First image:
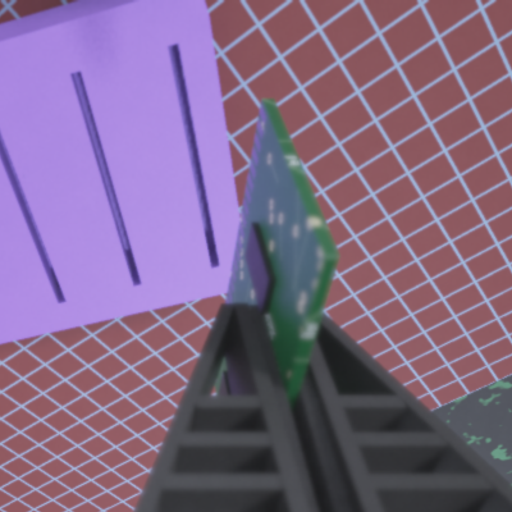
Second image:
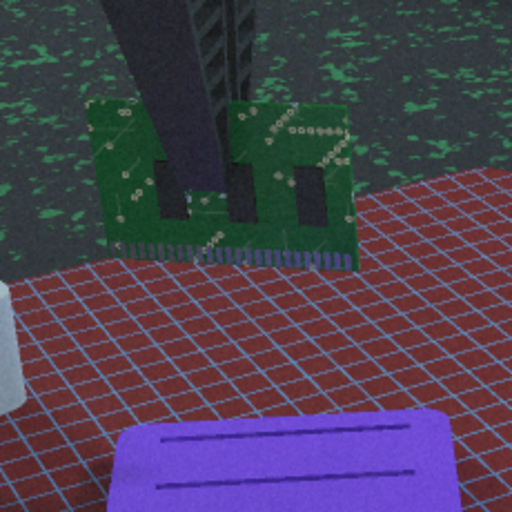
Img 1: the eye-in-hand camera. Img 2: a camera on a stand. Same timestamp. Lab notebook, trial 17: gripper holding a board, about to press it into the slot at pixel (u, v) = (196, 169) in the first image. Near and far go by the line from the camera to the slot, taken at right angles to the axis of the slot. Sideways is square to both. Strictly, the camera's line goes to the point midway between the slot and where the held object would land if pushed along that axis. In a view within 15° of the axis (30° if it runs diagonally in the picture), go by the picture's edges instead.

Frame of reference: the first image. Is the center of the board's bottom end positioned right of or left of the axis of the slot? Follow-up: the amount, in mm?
2.7 mm right

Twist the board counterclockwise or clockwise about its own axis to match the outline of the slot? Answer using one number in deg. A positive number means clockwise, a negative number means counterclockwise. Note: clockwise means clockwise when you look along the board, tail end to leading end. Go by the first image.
-16

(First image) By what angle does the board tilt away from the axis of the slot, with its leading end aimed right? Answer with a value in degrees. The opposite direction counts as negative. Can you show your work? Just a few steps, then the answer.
Leading end at (238, 256)
10 mm back along its center line: (249, 298)
If it were straight, that would be at (251, 299)
The difference has a component of 1.6 px left
At about 7.15 px/mm, that's 1.6 / 7.15 = 0.2 mm
Its tail end leans asin(0.2 / 10) = 1° that way, so its leading end points right
So: 1

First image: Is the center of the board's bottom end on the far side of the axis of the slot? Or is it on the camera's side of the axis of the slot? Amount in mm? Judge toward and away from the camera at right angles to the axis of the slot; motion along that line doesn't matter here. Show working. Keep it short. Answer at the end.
The first image: leading end at (238, 256), slot at (196, 169)
The second image: leading end at (233, 263), slot at (285, 433)
Let g be the gap along the axis, d the offset away from the first image's camera, and s the offset to the right in the first image
s ≈ 2.7 mm
In the first image it looks 14.5 mm out along the axis: 0.54 g + 0.84 d - 0.01 s = 14.5
In the second image it looks 34.0 mm out along the axis: 0.86 g + 0.02 d + 0.52 s = 34.0
Solving: g = 38.1 mm, d = -7.2 mm
So: 7.2 mm to the camera's side
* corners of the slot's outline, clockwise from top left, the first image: (167, 47), (178, 44), (219, 265), (211, 267)
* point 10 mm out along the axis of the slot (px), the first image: (204, 197)
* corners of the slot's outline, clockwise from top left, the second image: (162, 437), (408, 423), (409, 428), (161, 442)
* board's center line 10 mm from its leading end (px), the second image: (227, 217)
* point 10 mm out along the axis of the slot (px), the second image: (282, 391)
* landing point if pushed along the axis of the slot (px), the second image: (248, 429)
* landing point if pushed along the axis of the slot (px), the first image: (201, 132)
